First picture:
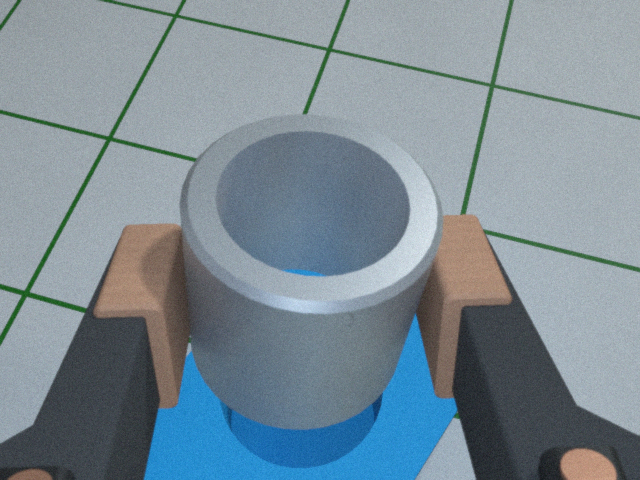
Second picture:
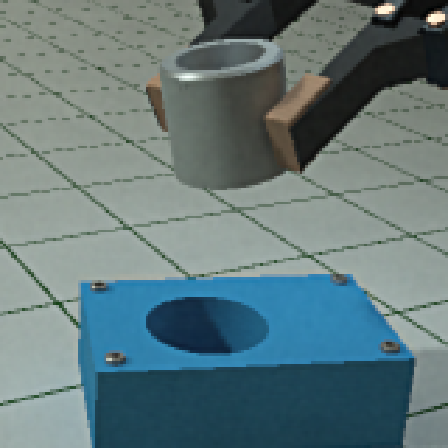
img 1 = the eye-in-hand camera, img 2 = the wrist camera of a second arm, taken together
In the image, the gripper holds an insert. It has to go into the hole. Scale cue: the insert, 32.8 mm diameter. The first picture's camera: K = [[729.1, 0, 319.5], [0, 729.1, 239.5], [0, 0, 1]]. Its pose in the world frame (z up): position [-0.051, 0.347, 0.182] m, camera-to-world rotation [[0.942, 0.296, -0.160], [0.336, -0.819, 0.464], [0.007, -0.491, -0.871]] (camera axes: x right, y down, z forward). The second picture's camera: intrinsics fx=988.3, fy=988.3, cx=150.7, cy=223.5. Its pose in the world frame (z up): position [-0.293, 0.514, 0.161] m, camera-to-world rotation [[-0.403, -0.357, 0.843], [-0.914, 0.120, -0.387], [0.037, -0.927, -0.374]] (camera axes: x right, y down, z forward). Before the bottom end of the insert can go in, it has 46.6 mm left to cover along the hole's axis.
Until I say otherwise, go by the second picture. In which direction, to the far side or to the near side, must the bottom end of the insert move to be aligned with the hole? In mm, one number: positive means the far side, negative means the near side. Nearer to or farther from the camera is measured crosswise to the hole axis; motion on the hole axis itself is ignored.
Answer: -5.1

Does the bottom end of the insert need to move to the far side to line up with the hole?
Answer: no

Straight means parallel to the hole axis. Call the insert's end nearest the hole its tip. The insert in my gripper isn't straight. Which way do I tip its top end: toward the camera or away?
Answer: Away from the camera.

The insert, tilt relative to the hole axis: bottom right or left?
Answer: right

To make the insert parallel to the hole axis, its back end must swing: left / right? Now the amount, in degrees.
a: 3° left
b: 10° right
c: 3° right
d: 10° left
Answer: b
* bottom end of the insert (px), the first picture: (296, 331)
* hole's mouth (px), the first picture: (301, 384)
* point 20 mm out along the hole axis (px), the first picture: (299, 351)
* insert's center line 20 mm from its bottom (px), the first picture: (306, 252)
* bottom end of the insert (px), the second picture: (233, 165)
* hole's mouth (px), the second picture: (206, 323)
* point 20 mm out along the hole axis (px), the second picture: (211, 260)
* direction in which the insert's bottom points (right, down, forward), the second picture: [0.15, 0.90, 0.42]
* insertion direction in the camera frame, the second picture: [-0.04, 0.93, 0.37]
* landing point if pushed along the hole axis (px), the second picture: (222, 316)
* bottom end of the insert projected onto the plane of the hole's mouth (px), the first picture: (301, 415)

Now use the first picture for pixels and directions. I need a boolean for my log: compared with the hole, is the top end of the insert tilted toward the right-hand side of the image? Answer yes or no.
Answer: yes

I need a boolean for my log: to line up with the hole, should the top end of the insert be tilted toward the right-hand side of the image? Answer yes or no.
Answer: no
